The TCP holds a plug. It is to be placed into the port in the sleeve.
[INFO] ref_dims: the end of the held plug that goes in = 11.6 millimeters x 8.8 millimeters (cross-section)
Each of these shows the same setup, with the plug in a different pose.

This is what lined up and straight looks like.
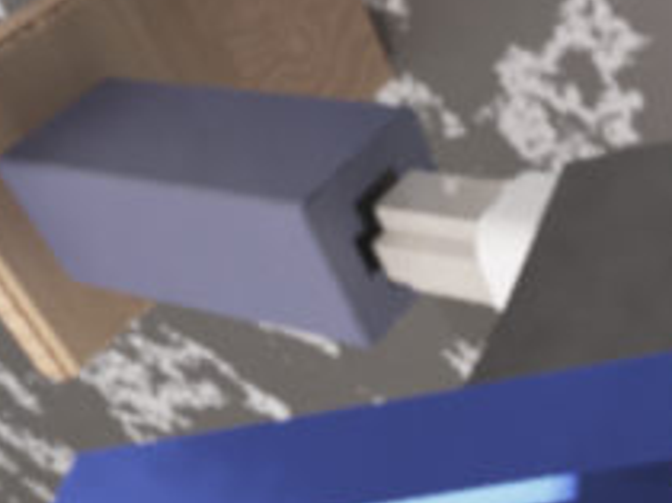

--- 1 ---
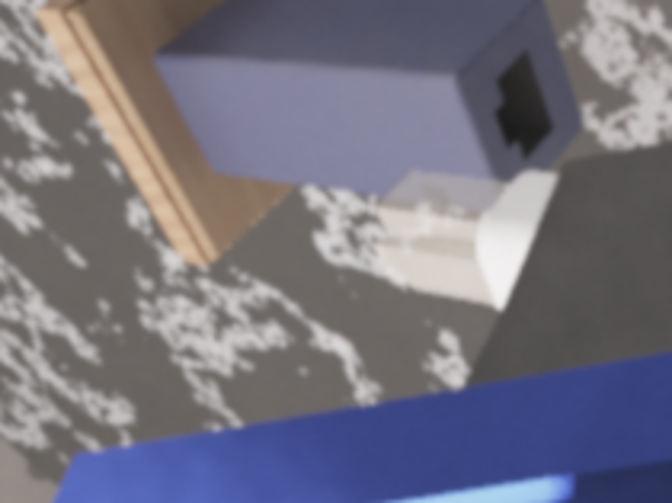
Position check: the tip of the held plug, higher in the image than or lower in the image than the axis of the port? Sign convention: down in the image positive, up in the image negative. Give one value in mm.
16.1

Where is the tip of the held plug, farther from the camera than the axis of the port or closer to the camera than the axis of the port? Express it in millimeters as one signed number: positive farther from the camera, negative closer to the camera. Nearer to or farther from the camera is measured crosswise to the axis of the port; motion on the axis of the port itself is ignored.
-18.9
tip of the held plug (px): [410, 229]
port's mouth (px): [525, 105]
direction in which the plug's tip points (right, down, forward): [-0.86, -0.11, 0.50]

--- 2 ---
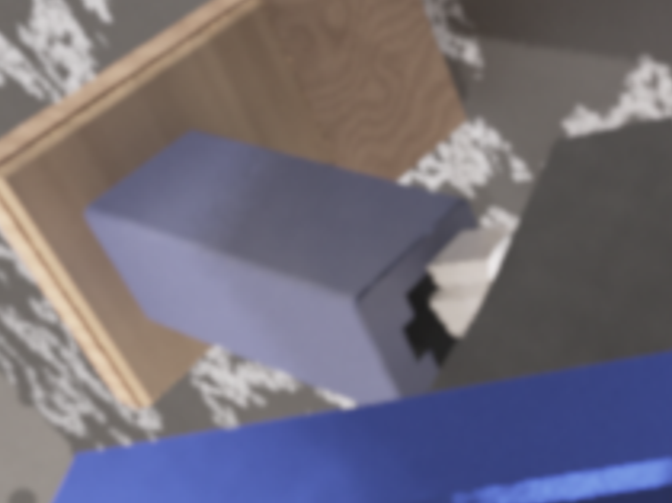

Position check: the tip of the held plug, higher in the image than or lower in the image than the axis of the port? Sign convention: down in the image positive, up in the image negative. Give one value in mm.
-3.9

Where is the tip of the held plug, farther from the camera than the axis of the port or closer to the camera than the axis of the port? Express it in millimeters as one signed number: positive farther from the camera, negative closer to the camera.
1.0
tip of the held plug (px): [471, 287]
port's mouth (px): [441, 313]
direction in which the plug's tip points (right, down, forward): [-0.66, 0.10, 0.74]
